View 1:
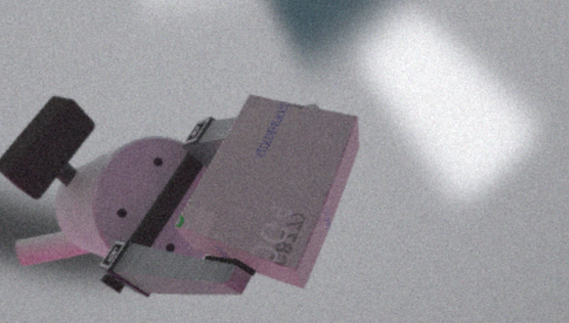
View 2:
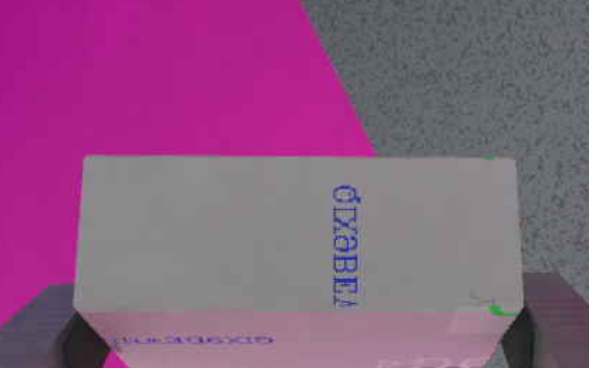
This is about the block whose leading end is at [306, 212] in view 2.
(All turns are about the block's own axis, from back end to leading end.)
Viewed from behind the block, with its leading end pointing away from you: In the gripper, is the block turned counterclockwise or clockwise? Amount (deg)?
2 degrees clockwise
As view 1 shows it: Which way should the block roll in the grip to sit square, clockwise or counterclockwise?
Clockwise
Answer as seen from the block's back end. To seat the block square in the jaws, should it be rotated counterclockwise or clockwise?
Counterclockwise
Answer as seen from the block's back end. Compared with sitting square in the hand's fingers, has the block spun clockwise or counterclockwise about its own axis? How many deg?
2 degrees clockwise
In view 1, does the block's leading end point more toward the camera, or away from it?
Toward
